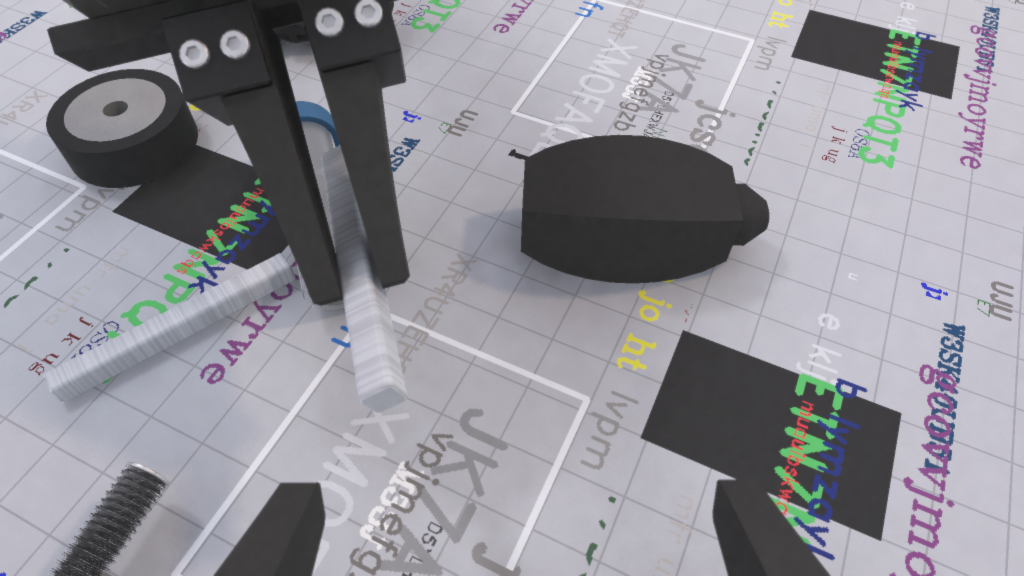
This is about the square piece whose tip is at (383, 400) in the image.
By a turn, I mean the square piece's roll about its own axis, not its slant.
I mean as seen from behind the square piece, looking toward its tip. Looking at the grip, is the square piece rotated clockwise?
yes
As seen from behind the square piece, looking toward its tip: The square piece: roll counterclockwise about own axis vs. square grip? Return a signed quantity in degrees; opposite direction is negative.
-17
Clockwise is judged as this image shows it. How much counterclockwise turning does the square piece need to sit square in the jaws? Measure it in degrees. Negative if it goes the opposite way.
-17
